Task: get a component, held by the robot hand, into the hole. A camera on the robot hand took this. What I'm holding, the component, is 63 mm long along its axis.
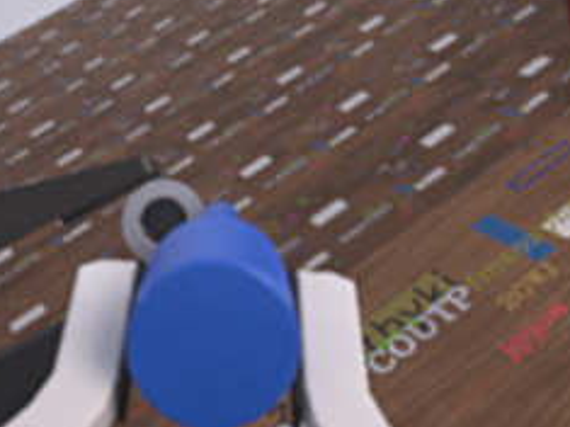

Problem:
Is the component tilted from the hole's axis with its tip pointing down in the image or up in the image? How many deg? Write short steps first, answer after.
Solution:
Tip at (219, 221)
50 mm back along its center line: (214, 307)
If it were straight, that would be at (252, 243)
The difference has a component of 64.7 px down in the image
At about 8.12 px/mm, that's 64.7 / 8.12 = 8.0 mm
Its back end leans asin(8.0 / 50) = 9° that way, so its tip points up in the image
Answer: up, 9 degrees

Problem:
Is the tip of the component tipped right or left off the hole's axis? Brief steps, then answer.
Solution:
Tip at (219, 221)
50 mm back along its center line: (214, 307)
If it were straight, that would be at (252, 243)
The difference has a component of 36.7 px left
At about 7.86 px/mm, that's 36.7 / 7.86 = 4.7 mm
Its back end leans asin(4.7 / 50) = 5° that way, so its tip points right
Answer: right
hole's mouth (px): (164, 222)
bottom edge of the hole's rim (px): (164, 246)
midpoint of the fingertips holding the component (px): (216, 276)
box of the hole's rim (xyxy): [141, 198, 187, 245]
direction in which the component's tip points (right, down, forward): [0.01, -0.02, 1.00]
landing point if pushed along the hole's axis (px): (218, 220)
